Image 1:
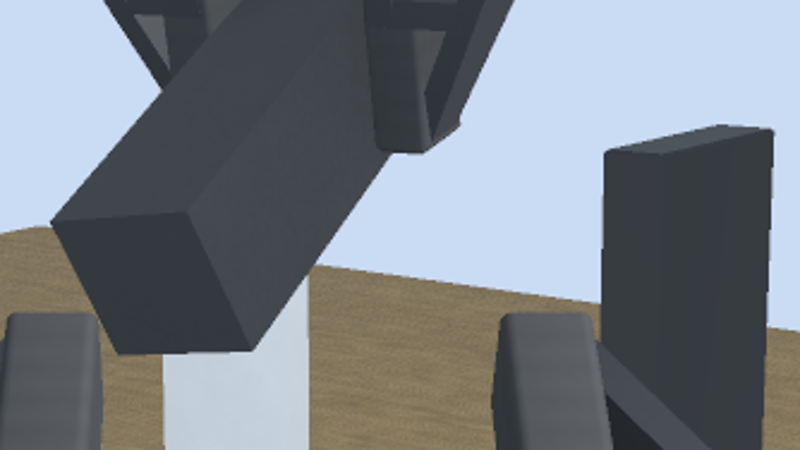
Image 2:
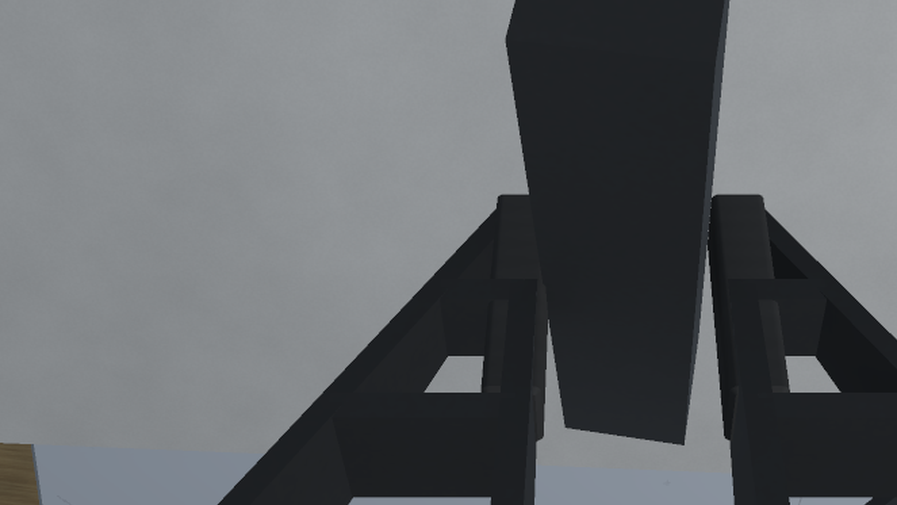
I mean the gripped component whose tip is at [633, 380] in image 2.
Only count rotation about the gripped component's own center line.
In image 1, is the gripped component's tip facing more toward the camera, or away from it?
toward

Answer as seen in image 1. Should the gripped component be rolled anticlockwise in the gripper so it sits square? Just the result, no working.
no
